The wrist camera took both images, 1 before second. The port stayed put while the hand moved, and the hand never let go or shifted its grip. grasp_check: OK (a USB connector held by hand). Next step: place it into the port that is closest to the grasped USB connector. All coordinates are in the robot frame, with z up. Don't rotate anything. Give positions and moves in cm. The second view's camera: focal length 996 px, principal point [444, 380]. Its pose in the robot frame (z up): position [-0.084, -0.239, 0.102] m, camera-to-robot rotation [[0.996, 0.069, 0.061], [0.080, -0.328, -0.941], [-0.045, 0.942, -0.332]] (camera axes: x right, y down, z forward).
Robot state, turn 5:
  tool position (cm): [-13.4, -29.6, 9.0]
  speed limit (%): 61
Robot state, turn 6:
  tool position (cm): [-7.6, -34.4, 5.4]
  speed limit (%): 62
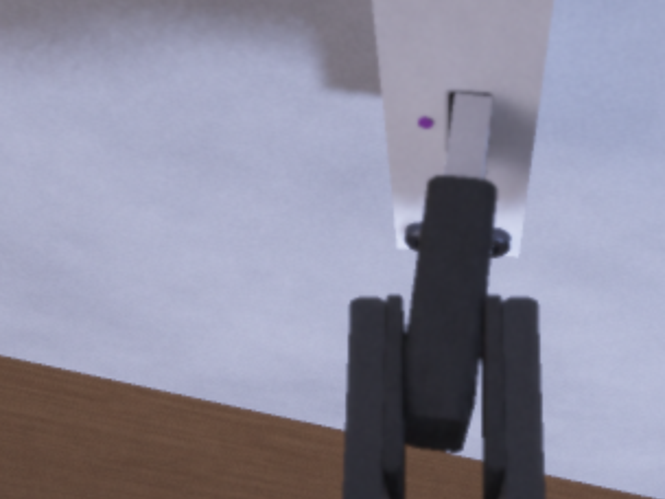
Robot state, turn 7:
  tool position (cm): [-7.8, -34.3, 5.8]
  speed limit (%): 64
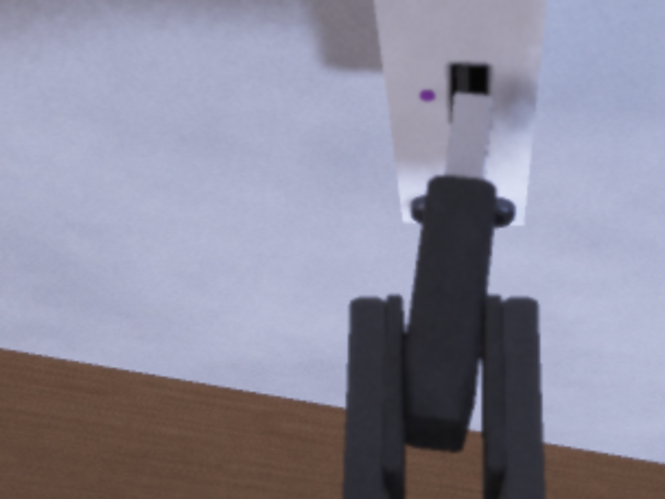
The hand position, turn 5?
[-13.4, -29.6, 9.0]
